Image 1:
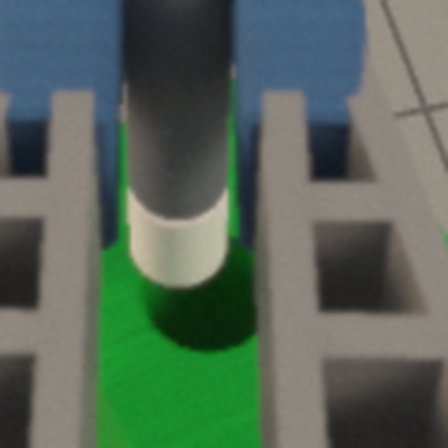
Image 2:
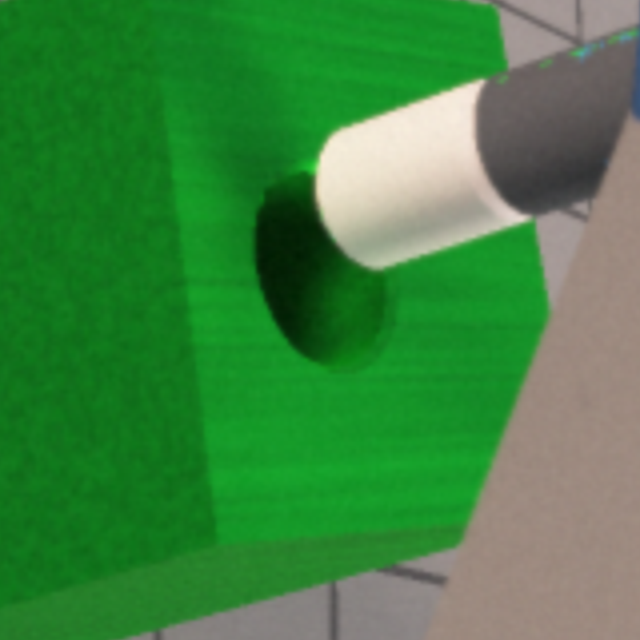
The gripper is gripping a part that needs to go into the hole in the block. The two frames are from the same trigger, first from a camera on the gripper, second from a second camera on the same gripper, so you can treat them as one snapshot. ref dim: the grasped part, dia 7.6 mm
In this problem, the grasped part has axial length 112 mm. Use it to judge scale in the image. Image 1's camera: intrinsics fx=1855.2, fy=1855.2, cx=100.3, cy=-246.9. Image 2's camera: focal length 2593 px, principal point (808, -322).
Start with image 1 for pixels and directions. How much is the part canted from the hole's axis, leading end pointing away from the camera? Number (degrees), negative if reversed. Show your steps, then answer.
If it were straight, the part would be seen about 29° from end-on
It's seen about 28° from end-on
Its rear end leans 29 - 28 = 1° nearer to the camera, so its leading end points further from the camera
Answer: 1

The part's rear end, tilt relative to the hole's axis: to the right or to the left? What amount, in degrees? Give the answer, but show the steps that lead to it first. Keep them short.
Leading end at (178, 248)
30 mm back along its center line: (177, 33)
If it were straight, that would be at (177, 30)
The difference has a component of 0.0 px to the left
At about 14.65 px/mm, that's 0.0 / 14.65 = 0.0 mm
Its rear end leans asin(0.0 / 30) = 0° that way
Answer: 0°

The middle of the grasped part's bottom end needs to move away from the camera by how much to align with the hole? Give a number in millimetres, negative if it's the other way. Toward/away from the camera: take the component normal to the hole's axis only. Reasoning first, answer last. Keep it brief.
Image 1: leading end at (178, 248), hole at (207, 287)
Image 2: leading end at (351, 202), hole at (328, 265)
Let g be the gap along the axis, d the offset away from image 1's camera, and s the offset to the right in image 1
s ≈ -2.4 mm
In image 1 it looks 2.9 mm out along the axis: 0.46 g + 0.89 d + 0.01 s = 2.9
In image 2 it looks 2.1 mm out along the axis: 0.79 g + 0.4 d + 0.47 s = 2.1
Solving: g = 3.3 mm, d = 1.6 mm
Answer: -1.6

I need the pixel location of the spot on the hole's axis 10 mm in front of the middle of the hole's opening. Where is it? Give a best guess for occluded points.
(209, 224)

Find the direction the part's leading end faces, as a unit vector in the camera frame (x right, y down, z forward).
[0.03, 0.68, 0.73]

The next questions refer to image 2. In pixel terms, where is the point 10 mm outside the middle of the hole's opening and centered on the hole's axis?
(475, 215)

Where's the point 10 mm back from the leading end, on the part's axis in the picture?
(500, 151)

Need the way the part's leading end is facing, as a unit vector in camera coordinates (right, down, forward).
[-0.84, 0.35, 0.41]

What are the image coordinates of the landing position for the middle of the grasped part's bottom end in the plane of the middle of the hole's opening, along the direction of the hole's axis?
(304, 218)

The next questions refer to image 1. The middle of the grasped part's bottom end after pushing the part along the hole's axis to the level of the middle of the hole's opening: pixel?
(178, 268)
